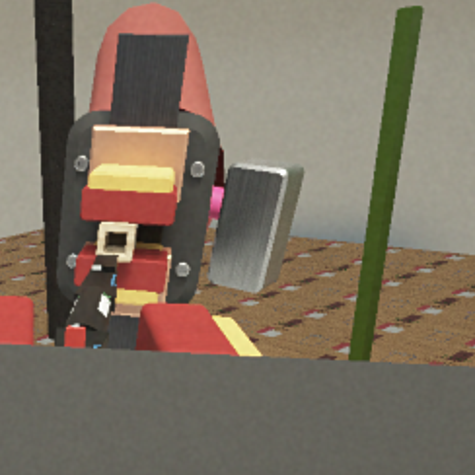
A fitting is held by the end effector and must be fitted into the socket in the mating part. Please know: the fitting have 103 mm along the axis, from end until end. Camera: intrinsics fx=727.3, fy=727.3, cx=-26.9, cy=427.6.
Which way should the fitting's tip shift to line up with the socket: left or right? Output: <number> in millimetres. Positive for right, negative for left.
0.5
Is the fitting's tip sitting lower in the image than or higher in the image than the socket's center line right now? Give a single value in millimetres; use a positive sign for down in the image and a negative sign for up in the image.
1.9
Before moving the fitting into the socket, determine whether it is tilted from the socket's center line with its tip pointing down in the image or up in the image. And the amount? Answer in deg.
0.1° up
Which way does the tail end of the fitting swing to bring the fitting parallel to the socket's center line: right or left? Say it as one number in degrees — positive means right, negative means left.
-1.1
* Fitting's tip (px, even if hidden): (107, 264)
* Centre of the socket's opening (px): (115, 243)
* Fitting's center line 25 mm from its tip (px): (100, 285)
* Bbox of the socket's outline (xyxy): [103, 231, 127, 254]
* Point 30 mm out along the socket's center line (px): (106, 263)
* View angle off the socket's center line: 10.0°
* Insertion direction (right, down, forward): [0.24, -0.39, 0.89]
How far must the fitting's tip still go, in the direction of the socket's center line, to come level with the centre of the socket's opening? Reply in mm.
Unclear when looking along the axis: roughly 16 to 39 mm. A side view would help.
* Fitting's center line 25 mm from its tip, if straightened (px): (98, 284)
